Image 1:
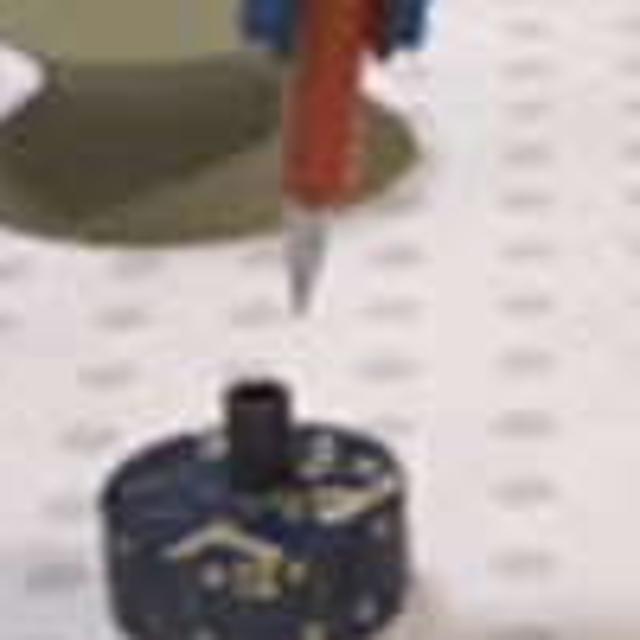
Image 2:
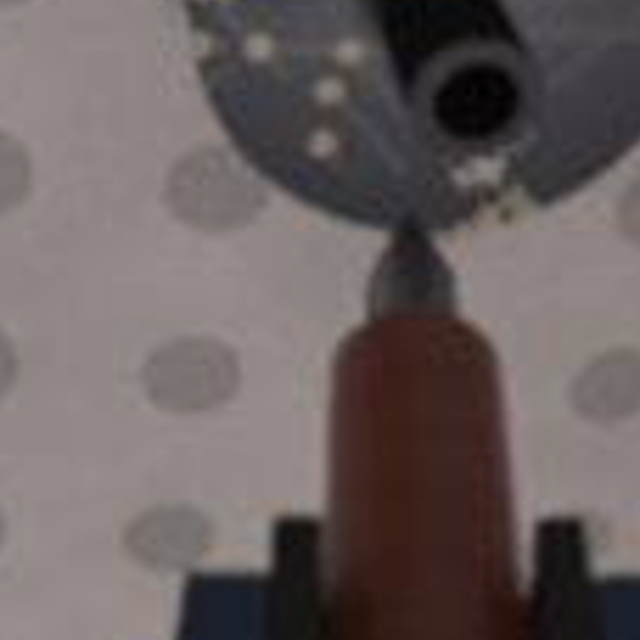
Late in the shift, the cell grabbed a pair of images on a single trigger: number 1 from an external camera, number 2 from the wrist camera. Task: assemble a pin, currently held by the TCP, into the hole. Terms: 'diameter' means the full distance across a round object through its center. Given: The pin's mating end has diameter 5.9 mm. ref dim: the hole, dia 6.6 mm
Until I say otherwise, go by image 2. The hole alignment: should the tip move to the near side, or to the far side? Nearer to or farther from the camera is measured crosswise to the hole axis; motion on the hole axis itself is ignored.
Near side
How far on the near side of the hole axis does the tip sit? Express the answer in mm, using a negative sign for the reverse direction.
-1.4
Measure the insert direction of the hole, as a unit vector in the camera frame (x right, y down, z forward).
[-0.17, -0.38, 0.91]
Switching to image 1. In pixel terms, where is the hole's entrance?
[256, 392]
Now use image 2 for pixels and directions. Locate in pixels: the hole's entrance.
[477, 102]
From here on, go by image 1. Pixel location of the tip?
[298, 318]
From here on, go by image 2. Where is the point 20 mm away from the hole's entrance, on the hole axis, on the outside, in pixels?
[545, 258]
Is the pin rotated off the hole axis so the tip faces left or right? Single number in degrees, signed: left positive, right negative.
-8.0
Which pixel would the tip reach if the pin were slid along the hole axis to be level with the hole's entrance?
[388, 154]
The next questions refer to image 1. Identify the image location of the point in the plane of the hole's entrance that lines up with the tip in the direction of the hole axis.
[301, 376]
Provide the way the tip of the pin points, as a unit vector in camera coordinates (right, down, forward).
[-0.11, 0.95, 0.28]
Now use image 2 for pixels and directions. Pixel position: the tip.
[409, 216]
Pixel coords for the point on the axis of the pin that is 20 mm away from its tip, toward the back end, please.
[415, 389]
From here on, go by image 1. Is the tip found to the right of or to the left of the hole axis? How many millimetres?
6.2 mm right
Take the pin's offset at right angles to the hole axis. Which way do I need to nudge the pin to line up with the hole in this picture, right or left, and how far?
Left, 6.2 mm
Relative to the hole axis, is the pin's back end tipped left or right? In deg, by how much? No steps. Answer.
9.4° right
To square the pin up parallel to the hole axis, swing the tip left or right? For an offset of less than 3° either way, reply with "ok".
Right
